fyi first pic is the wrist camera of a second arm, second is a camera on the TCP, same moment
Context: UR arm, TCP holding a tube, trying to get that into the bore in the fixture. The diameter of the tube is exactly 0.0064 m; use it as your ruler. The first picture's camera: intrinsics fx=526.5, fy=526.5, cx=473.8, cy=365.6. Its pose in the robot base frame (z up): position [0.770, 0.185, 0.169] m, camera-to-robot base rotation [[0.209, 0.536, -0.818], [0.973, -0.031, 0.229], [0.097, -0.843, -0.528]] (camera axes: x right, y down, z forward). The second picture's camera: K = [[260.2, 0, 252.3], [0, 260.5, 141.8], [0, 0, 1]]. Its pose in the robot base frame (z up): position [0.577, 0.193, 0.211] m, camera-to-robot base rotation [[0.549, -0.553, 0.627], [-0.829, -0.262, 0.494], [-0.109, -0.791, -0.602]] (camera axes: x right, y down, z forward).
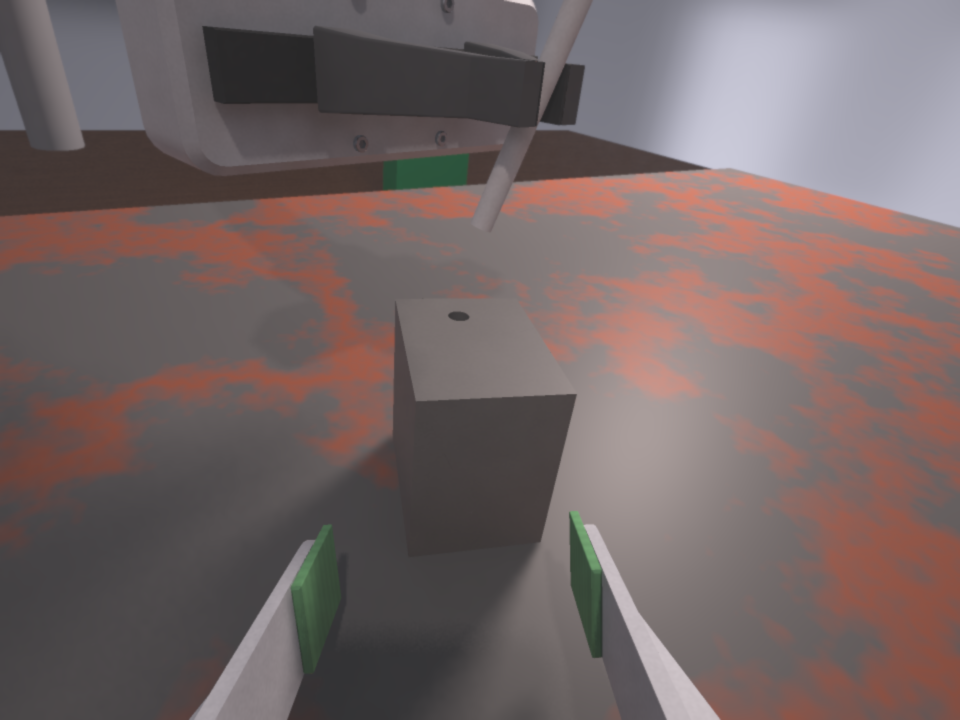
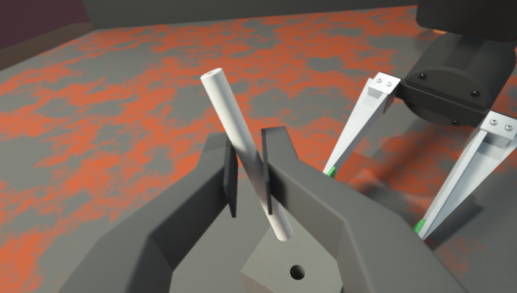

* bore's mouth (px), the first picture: (458, 316)
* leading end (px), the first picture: (480, 227)
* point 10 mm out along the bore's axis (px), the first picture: (461, 286)
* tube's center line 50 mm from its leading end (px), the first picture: (562, 36)
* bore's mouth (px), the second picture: (297, 272)
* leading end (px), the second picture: (285, 233)
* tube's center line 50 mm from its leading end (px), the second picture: (232, 119)
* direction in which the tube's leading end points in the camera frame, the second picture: [0.37, 0.83, 0.42]
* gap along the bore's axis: 28 mm
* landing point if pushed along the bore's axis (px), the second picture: (287, 269)
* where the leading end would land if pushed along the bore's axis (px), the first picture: (471, 314)
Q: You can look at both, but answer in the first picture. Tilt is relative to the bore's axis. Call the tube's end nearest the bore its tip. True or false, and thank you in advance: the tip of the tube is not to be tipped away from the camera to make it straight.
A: False
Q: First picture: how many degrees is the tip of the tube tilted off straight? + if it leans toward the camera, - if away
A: +4.9°
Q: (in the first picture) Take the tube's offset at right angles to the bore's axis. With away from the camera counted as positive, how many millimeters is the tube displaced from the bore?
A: 2 mm
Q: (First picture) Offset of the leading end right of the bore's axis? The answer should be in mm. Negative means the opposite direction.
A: 4
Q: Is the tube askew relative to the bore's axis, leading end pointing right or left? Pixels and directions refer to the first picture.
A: left
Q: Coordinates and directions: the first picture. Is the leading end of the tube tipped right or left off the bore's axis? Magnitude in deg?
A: left, 17.5°
